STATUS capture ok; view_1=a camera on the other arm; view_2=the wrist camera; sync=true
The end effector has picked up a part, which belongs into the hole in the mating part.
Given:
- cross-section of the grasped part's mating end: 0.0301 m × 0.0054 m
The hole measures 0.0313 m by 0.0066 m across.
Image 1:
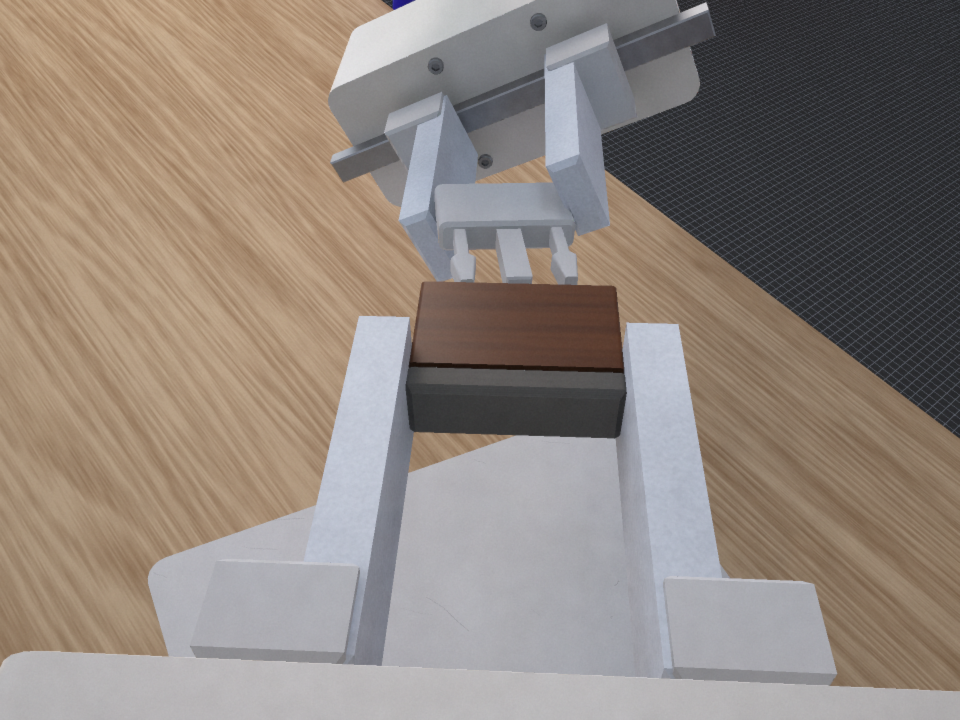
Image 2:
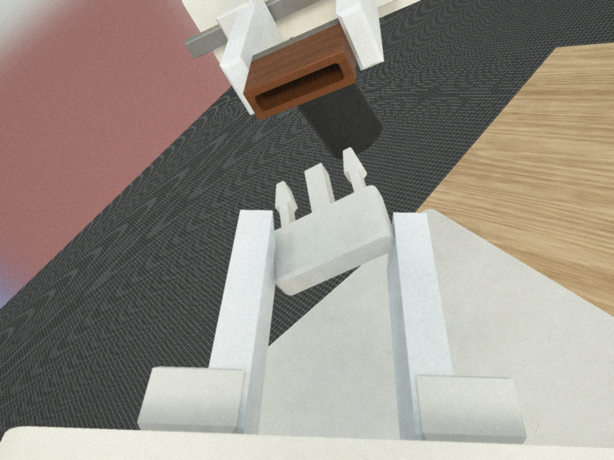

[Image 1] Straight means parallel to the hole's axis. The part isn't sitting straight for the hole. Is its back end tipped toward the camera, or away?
Away
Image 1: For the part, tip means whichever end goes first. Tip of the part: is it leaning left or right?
Right.
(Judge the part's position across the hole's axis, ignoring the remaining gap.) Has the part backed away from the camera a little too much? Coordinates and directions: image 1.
Yes
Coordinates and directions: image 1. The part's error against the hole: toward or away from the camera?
Away
